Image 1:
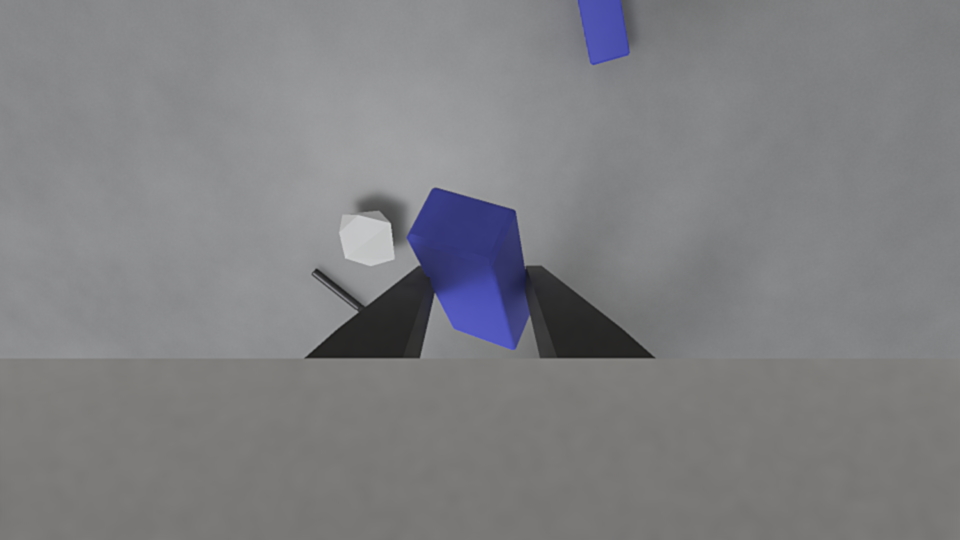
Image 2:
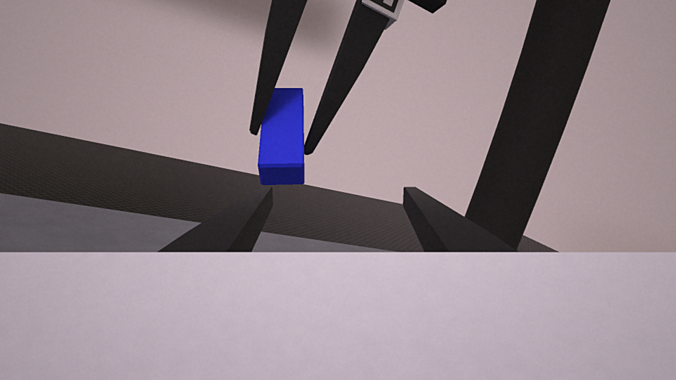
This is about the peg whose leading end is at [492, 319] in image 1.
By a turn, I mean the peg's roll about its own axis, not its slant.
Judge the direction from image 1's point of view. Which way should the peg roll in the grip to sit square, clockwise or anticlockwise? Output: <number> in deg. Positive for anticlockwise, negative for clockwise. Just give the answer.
23
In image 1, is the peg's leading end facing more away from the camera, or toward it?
away
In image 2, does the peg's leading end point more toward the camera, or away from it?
toward
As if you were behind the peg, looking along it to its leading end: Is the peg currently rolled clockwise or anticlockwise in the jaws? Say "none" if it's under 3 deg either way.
clockwise
